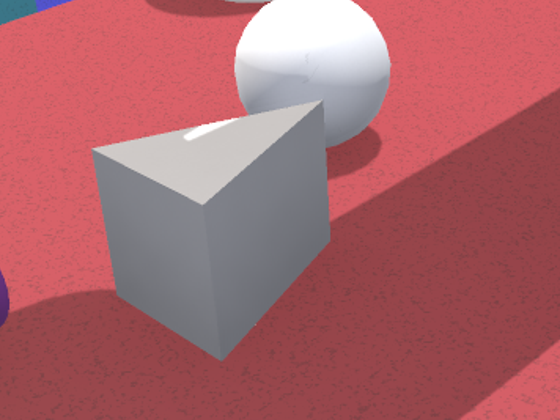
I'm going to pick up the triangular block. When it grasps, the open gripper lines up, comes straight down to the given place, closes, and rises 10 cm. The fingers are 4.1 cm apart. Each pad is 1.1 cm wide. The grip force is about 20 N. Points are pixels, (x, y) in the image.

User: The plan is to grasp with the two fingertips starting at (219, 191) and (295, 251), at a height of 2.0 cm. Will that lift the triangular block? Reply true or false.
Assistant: true
